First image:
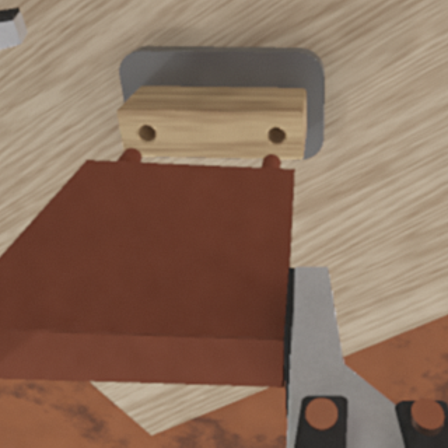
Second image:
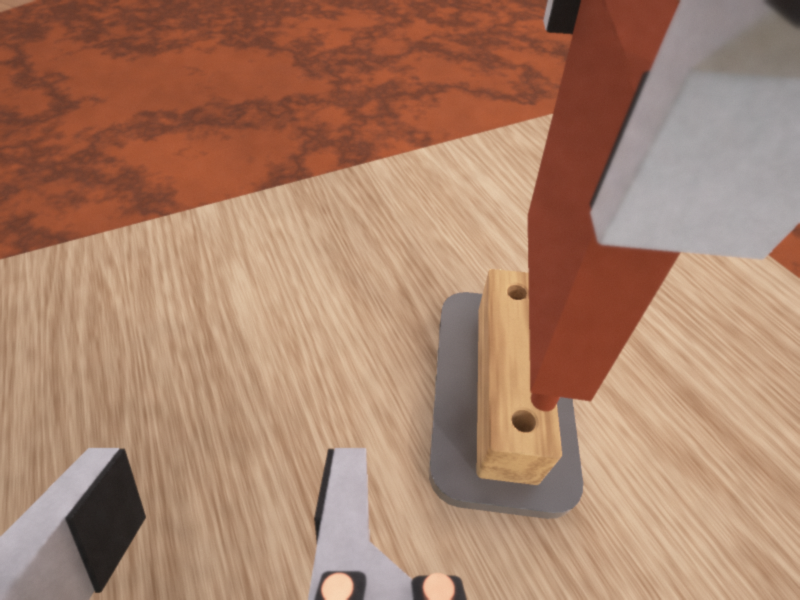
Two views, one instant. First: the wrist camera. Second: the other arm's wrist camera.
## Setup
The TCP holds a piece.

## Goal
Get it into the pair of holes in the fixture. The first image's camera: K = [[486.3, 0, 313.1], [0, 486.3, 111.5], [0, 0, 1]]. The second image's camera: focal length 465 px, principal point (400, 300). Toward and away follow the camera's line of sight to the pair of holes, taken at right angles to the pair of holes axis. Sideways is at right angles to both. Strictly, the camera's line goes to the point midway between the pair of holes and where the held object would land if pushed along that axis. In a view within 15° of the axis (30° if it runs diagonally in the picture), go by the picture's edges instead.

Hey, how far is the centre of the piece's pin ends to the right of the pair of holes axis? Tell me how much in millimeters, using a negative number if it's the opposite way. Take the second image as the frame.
3.1
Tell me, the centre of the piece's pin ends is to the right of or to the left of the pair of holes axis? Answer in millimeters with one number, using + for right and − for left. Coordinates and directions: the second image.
3.1
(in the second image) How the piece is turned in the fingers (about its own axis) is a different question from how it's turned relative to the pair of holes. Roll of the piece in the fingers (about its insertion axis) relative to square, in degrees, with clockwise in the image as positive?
3°
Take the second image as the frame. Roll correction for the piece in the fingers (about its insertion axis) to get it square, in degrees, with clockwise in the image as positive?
-3°
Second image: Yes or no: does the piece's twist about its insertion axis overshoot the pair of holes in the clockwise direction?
Yes
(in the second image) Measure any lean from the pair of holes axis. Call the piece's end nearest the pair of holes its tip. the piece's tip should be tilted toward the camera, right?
no
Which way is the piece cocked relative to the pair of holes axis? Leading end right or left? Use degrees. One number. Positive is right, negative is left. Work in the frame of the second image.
3
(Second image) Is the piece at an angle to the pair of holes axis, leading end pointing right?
Yes
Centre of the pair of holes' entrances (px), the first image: (211, 135)
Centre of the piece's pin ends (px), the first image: (202, 158)
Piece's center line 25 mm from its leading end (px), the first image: (185, 197)
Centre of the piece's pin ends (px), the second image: (540, 329)
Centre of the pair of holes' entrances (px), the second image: (520, 349)
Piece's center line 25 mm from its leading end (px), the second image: (562, 268)
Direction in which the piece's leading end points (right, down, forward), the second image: [0.00, 0.67, 0.75]
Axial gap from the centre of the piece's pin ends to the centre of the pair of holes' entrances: 11.8 mm
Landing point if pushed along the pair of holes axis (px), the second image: (530, 351)
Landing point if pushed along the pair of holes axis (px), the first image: (210, 142)
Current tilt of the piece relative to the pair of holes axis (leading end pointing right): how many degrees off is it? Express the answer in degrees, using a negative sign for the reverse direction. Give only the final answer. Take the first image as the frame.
-2
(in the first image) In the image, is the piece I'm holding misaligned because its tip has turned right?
No
